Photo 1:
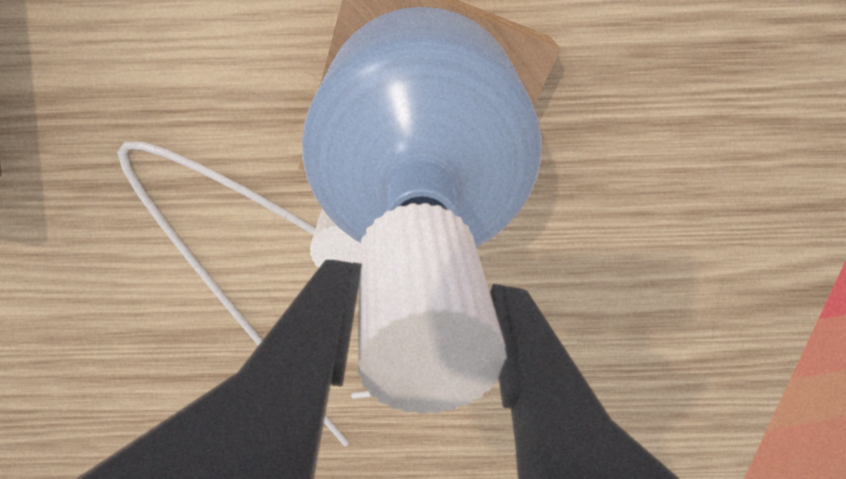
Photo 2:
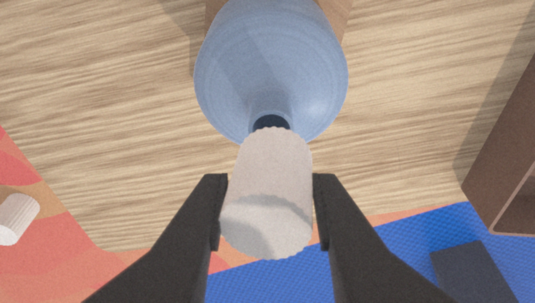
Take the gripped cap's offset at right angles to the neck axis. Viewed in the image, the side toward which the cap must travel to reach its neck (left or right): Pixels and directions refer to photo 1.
Right
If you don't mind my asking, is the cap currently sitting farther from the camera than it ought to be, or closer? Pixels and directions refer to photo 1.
closer
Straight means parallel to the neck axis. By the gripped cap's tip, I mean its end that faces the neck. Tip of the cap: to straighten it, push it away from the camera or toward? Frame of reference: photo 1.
Away
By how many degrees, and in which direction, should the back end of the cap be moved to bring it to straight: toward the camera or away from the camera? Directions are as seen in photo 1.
2°, toward the camera
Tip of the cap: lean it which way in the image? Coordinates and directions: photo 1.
Right
